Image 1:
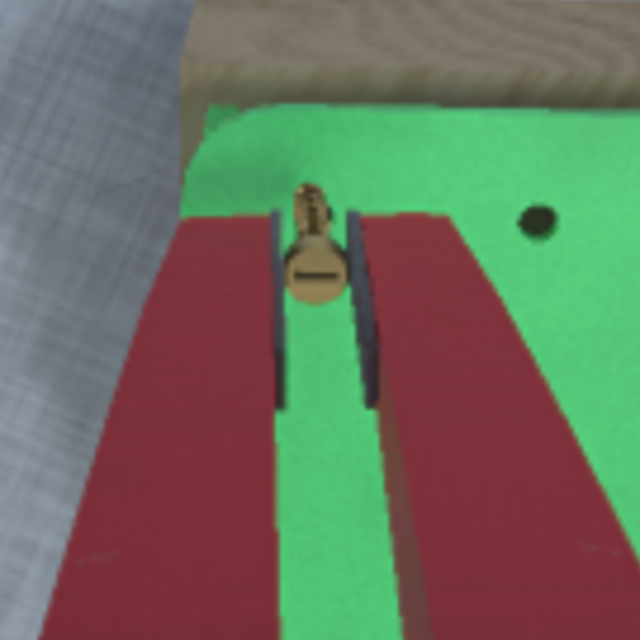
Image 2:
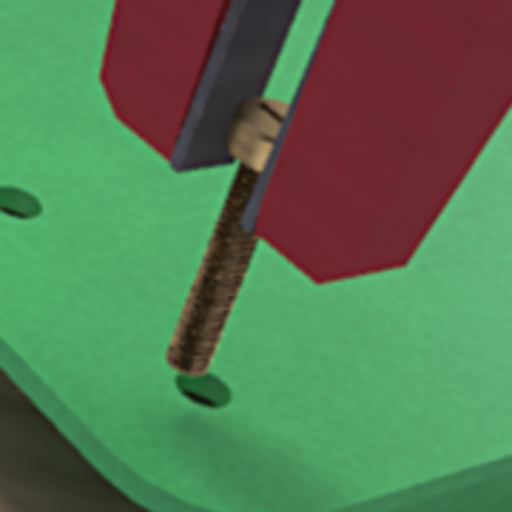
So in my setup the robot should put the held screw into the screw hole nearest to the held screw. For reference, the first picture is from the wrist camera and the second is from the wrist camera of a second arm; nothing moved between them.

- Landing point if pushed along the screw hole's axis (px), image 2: (169, 403)
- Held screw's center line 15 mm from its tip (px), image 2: (262, 167)
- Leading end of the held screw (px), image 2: (186, 363)
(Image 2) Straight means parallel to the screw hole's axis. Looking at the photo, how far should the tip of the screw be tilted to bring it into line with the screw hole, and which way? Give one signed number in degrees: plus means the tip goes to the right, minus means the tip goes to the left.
-2°
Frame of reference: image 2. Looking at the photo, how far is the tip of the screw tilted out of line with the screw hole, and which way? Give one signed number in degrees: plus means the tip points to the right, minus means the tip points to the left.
2°
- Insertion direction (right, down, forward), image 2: [-0.27, 0.74, 0.62]
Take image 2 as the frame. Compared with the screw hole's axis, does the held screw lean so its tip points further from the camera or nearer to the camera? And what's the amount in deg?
Nearer, 1 deg
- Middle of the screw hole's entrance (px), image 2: (203, 388)
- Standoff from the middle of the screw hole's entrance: 3.3 mm
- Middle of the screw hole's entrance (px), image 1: (313, 218)
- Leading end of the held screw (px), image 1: (309, 196)
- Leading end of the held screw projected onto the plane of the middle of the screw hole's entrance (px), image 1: (309, 183)
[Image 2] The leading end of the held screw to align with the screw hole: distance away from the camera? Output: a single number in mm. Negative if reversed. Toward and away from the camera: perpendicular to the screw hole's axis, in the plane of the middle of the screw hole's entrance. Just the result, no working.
3.2
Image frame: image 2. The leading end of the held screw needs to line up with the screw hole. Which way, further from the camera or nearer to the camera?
Further
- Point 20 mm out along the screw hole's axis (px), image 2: (313, 137)
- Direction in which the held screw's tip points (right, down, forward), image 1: [-0.02, -0.33, 0.94]
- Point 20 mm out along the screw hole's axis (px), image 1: (313, 305)
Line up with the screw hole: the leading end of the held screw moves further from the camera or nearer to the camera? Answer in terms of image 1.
Further
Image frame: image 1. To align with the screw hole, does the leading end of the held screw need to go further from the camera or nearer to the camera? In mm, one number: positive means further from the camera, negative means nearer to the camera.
3.6
